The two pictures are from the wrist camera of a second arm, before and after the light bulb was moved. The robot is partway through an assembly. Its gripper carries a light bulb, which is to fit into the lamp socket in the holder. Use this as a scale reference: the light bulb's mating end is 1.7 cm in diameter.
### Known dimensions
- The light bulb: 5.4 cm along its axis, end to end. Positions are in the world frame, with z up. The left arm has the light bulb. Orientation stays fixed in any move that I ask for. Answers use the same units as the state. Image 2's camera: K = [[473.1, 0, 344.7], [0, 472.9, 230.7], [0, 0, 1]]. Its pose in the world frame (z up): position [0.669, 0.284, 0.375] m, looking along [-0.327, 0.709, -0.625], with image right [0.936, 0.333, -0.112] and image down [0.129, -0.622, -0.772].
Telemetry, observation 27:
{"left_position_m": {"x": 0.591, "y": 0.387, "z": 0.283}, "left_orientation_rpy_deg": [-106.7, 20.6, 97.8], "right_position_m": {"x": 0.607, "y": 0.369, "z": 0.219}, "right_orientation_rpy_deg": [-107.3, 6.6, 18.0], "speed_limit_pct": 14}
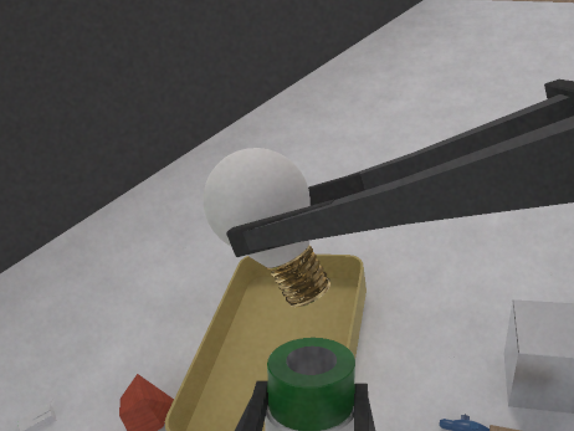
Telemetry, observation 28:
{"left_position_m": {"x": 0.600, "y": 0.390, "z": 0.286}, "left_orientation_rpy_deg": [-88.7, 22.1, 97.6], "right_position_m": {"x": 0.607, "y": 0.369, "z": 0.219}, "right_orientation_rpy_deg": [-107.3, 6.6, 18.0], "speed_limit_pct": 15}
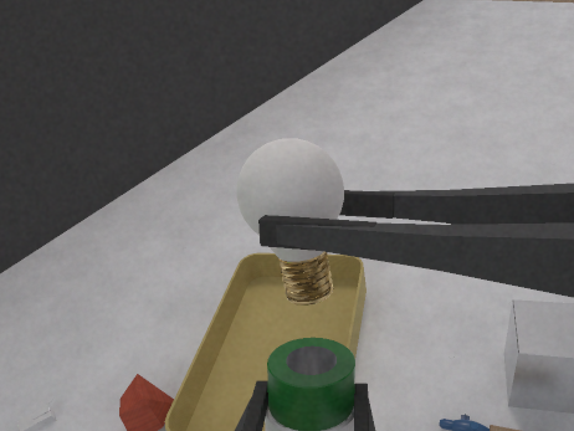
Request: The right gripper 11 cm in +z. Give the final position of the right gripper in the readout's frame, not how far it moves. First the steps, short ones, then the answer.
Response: Now at {"x": 0.607, "y": 0.369, "z": 0.219}
Move by {"x": 0.000, "y": 0.000, "z": 0.110}
x: 0.607 + 0.000 = 0.607
y: 0.369 + 0.000 = 0.369
z: 0.219 + 0.110 = 0.329
Answer: {"x": 0.607, "y": 0.369, "z": 0.329}
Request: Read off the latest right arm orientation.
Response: [-107.3, 6.6, 18.0]
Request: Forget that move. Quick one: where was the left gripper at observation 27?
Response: {"x": 0.591, "y": 0.387, "z": 0.283}
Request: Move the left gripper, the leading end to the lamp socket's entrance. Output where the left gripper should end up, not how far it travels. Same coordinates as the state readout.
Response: {"x": 0.601, "y": 0.379, "z": 0.263}
